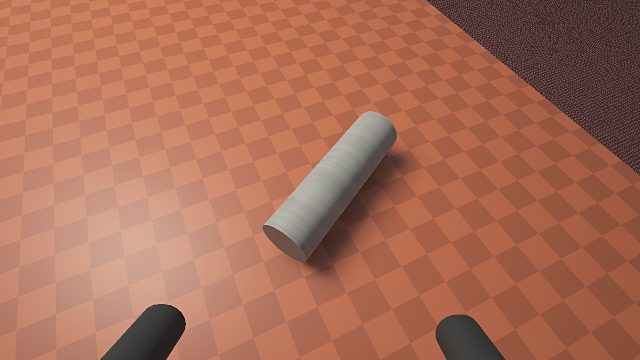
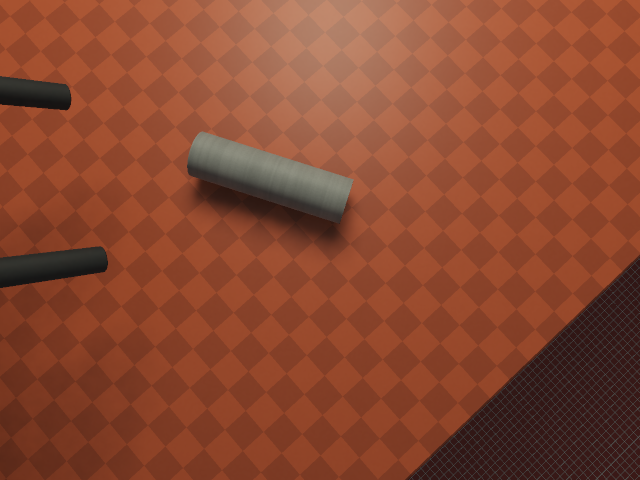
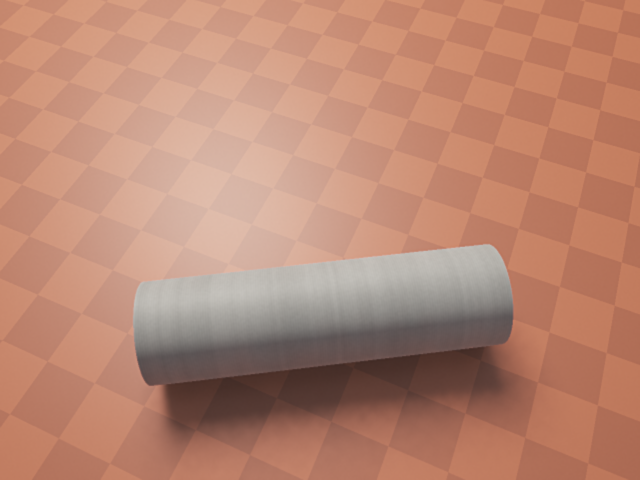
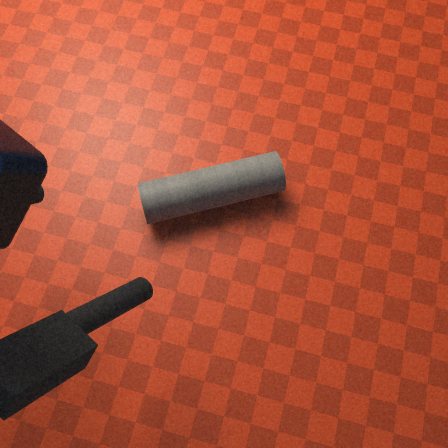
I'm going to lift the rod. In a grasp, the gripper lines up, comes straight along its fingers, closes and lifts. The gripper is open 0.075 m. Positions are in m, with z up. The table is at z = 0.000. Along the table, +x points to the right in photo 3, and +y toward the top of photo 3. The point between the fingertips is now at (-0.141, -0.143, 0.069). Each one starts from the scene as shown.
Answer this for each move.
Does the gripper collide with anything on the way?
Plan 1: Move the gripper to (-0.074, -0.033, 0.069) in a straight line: No
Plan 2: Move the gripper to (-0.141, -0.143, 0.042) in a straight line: No
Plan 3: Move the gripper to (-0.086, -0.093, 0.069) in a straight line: No
